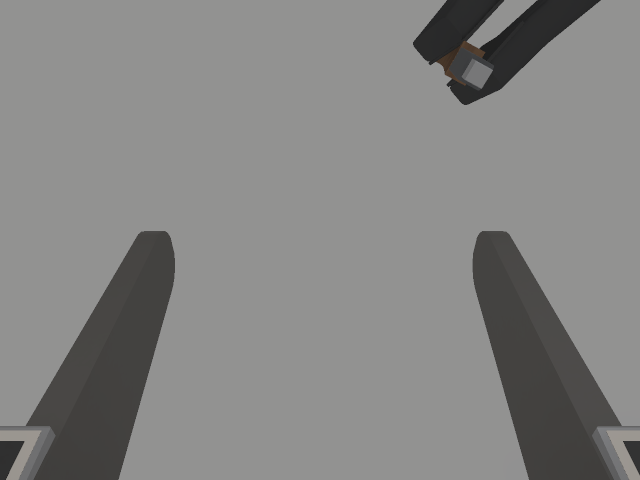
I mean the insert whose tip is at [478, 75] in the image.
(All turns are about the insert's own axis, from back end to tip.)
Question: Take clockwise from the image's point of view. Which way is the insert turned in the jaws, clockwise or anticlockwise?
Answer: Anticlockwise

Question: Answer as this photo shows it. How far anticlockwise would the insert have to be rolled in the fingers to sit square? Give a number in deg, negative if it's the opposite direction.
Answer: -20
